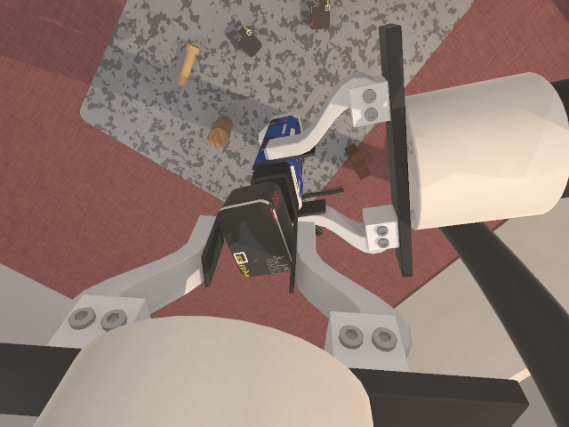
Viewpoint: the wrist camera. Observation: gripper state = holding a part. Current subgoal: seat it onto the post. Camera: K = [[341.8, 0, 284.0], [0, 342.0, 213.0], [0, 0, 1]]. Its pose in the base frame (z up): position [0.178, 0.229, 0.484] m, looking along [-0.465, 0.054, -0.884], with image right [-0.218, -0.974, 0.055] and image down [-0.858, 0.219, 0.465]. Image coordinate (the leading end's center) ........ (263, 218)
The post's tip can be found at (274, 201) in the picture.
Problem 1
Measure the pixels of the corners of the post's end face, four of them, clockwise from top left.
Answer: (249, 179), (287, 172), (298, 222), (263, 228)
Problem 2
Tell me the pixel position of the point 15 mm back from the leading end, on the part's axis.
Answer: (256, 238)
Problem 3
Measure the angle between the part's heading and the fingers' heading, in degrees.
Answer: 6.5°
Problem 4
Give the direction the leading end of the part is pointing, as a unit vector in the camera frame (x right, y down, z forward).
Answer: [0.14, -0.49, 0.86]
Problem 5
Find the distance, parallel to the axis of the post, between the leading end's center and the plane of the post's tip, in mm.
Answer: 27 mm
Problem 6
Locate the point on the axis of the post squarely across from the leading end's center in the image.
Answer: (268, 232)
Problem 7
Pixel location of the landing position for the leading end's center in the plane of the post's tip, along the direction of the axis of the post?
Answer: (270, 189)
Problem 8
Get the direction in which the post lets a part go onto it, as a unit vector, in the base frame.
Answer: [0.02, -0.13, -0.99]
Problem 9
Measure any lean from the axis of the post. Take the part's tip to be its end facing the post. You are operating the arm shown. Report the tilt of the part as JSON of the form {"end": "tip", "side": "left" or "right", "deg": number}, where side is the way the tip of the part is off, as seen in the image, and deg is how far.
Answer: {"end": "tip", "side": "right", "deg": 4.1}
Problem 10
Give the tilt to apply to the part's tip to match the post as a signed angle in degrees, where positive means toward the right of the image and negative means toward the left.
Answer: -4.1°
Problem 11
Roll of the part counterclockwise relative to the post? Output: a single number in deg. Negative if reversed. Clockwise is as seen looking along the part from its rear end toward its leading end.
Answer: +4.5
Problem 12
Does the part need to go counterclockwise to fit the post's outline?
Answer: No
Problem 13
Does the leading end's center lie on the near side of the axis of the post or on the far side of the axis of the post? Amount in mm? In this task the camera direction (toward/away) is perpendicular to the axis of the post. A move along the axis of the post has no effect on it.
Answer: Near side, 6 mm
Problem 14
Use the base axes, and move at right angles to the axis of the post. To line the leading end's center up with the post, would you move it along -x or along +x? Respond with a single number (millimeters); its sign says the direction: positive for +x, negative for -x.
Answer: -7
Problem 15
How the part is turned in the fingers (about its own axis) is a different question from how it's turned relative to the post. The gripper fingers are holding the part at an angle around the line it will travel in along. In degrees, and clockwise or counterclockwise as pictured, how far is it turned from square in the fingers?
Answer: 19.2 degrees, counterclockwise
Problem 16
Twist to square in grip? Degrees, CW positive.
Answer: +19.2°
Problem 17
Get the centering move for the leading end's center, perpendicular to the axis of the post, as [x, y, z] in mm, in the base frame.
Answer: [-7.2, -0.3, -0.1]
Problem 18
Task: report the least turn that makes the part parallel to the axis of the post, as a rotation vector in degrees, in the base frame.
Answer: [4, -1, 0]
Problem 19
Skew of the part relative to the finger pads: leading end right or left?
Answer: Right
